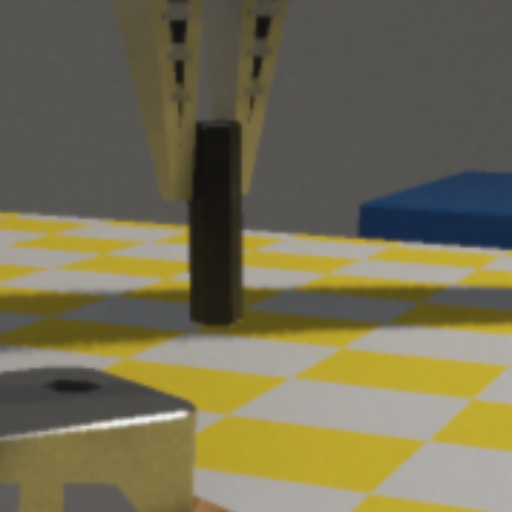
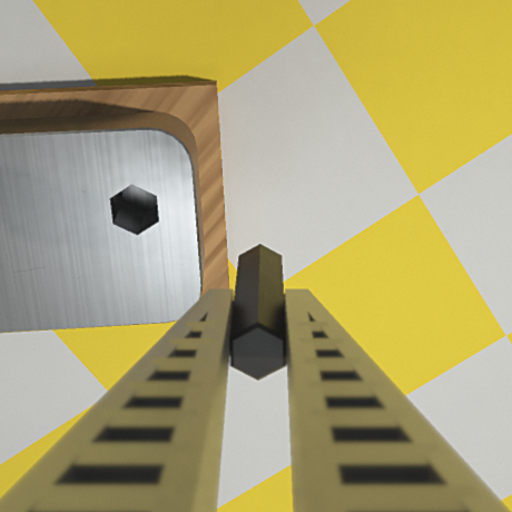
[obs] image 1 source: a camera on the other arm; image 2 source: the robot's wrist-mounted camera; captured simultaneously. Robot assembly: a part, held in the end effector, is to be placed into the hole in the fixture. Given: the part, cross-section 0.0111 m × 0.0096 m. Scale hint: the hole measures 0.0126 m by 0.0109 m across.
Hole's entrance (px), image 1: (71, 386)
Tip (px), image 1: (216, 322)
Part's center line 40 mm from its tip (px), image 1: (213, 127)
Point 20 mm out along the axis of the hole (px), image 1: (73, 289)
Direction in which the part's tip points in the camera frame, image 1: [0.04, 0.97, 0.23]
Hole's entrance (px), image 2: (134, 210)
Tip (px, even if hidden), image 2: (260, 266)
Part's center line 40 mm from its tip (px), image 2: (258, 350)
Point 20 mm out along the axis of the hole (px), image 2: (123, 238)
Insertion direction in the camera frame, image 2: [-0.06, -0.34, 0.94]
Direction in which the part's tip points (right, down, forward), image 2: [0.00, -0.33, 0.94]
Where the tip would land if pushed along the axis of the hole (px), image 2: (257, 246)
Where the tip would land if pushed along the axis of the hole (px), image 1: (214, 382)

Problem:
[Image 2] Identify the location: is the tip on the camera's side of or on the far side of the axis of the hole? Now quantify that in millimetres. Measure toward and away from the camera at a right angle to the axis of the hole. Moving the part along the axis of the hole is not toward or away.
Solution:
Far side, 6 mm

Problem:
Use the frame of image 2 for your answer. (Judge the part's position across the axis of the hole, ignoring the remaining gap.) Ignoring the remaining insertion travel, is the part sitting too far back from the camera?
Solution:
Yes.

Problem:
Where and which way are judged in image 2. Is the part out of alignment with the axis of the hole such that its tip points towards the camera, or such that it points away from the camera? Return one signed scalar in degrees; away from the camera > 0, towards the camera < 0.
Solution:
0

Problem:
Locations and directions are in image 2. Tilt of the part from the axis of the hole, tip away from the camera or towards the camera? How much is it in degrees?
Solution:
0°

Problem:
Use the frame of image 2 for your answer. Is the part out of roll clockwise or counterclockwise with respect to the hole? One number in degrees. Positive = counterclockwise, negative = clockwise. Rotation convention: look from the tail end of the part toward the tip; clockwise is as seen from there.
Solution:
-2

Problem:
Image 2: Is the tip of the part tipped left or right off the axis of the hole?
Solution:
Right

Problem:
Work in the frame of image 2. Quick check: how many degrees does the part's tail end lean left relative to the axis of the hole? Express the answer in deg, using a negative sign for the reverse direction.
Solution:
4
